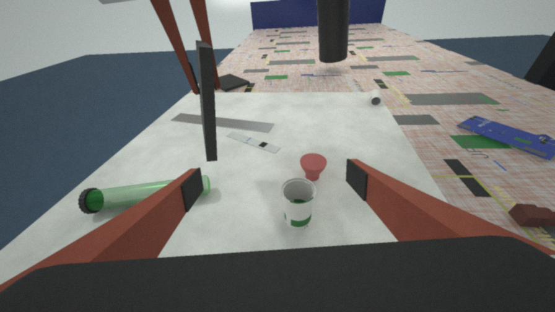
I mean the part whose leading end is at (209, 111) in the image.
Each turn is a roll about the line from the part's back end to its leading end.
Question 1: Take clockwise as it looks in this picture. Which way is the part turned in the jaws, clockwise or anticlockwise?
clockwise

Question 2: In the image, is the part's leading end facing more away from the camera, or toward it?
toward

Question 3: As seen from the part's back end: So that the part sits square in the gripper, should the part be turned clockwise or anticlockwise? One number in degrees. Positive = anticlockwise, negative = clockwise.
-15

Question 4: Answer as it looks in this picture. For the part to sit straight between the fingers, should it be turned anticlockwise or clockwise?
anticlockwise

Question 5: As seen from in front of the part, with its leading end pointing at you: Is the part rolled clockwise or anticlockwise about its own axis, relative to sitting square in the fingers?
clockwise
